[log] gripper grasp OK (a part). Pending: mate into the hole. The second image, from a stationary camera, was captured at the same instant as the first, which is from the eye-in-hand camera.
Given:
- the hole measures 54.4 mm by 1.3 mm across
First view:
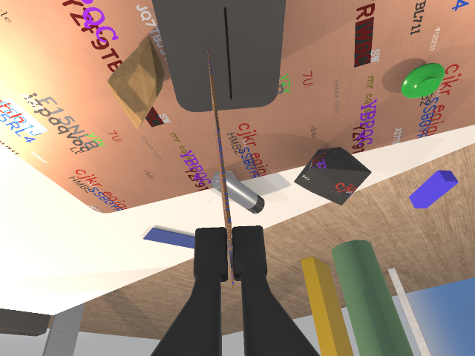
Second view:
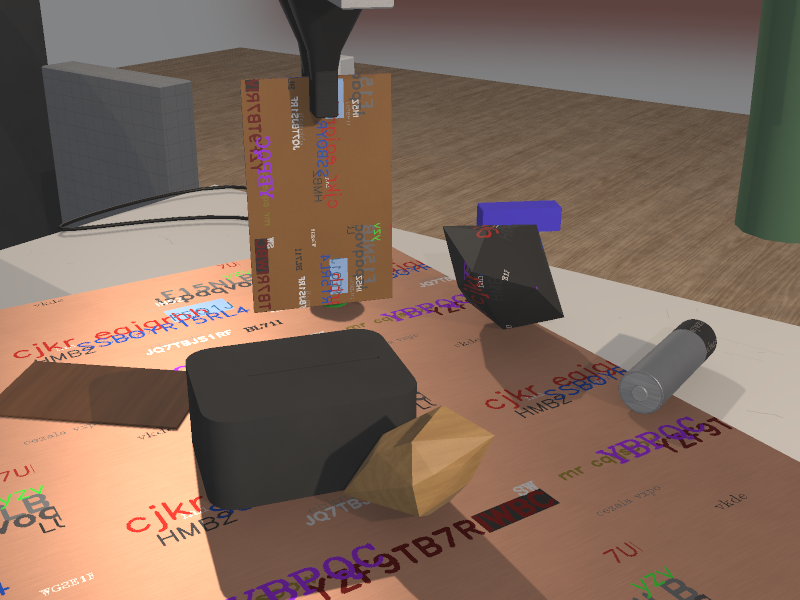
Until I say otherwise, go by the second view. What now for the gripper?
Swing the part's tail end 3° towards the camera, pivoting on its tip. Turn it 2° counterclockwise, as seen from its tail end. Move the part 4.6 mm left and 9.2 mm away from the camera. Then push it straight in.
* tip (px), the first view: (212, 98)
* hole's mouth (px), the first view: (228, 59)
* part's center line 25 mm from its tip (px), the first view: (216, 133)
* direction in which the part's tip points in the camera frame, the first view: [-0.12, -0.79, 0.60]
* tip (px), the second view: (324, 305)
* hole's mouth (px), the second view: (314, 366)
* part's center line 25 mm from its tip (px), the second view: (322, 242)
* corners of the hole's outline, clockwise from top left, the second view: (249, 374), (375, 356), (376, 357), (250, 376)
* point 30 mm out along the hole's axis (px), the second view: (312, 297)
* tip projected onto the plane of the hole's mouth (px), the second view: (326, 376)
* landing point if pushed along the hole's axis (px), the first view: (211, 64)
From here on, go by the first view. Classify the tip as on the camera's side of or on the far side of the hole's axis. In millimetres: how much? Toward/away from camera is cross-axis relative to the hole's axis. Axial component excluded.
2.4 mm to the far side
